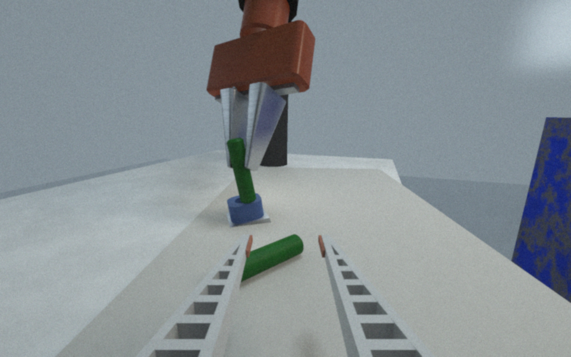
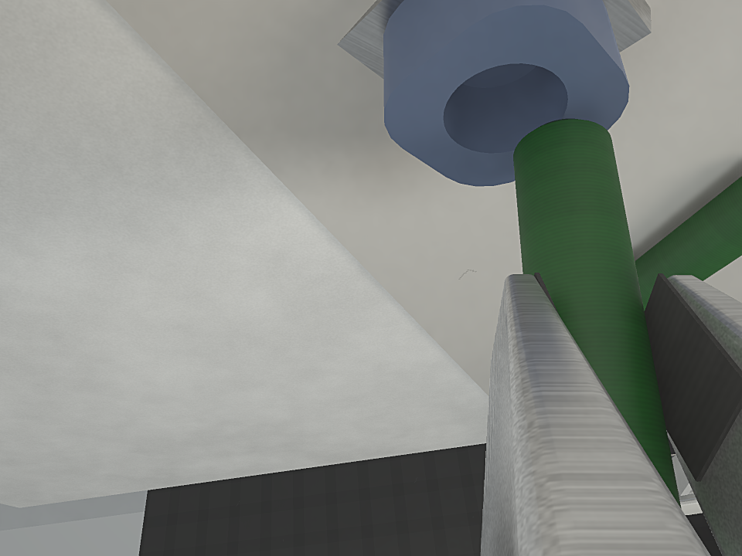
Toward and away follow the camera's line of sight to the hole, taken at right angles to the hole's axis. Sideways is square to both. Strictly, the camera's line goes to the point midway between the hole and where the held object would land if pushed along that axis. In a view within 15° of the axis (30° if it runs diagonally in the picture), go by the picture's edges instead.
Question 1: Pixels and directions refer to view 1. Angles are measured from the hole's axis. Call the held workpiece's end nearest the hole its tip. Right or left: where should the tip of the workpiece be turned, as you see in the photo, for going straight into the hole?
left
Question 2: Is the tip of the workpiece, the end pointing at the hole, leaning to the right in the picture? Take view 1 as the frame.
Yes
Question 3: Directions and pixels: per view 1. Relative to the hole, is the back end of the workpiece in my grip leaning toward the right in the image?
No
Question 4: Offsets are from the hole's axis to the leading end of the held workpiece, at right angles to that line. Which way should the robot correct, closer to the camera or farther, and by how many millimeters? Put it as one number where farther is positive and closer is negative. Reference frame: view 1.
+12.6 mm
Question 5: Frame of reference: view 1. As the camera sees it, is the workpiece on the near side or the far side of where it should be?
the near side
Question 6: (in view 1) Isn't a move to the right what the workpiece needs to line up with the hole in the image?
No
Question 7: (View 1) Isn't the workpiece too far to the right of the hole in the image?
Yes
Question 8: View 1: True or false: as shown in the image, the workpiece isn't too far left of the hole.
True
